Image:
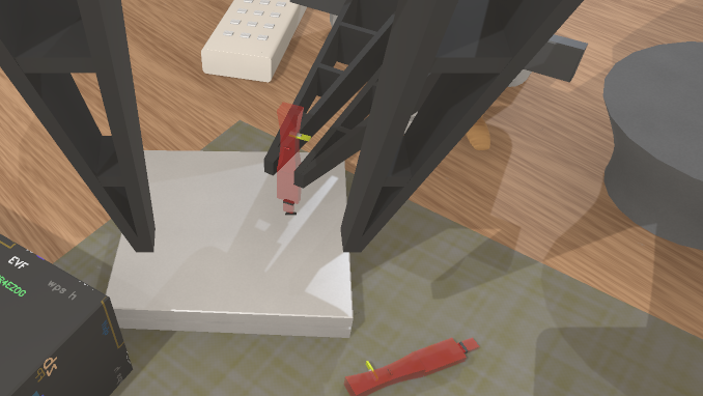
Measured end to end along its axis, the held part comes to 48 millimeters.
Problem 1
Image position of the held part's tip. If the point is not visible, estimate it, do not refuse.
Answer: (288,211)
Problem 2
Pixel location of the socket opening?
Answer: (290,213)
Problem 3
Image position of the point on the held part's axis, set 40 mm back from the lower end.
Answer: (289,127)
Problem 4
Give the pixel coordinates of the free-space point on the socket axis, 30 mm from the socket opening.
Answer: (293,152)
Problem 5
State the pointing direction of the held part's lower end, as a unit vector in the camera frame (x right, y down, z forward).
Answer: [0.07, 0.60, 0.79]
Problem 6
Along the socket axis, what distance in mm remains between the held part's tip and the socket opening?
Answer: 2.7 mm
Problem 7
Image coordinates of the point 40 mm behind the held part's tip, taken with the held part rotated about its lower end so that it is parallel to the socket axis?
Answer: (292,125)
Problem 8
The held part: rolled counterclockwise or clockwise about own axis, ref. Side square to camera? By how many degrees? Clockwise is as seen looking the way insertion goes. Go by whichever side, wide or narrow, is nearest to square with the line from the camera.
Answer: Unclear from this view: probably between 52.0 degrees clockwise and 18.0 degrees clockwise. I'd look again from closer, or from another side.
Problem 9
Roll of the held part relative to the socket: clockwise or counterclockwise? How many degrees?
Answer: Hard to tell from this view: somewhere between 35.0 degrees clockwise and 2.0 degrees clockwise. A closer look or another angle would help.
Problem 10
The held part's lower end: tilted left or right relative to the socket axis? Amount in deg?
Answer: right, 0.9 degrees
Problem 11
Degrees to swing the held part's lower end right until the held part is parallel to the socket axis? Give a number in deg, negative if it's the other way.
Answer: -0.9
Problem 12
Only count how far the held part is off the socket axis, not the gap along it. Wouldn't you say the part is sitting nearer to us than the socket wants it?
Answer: Yes
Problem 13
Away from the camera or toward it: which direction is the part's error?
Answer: Toward the camera.
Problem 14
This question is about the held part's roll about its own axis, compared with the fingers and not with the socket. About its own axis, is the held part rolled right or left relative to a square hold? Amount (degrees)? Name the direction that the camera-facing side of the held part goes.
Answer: Hard to tell from this view: probably between 21.0 degrees left and 12.0 degrees right. A closer look or another angle would help.
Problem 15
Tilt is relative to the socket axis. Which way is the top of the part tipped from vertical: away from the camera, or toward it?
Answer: toward
